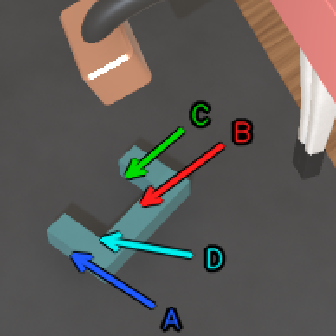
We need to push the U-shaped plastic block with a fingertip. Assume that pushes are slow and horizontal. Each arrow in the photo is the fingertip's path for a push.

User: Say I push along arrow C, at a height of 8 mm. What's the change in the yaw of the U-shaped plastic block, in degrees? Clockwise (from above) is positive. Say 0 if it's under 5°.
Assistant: -11
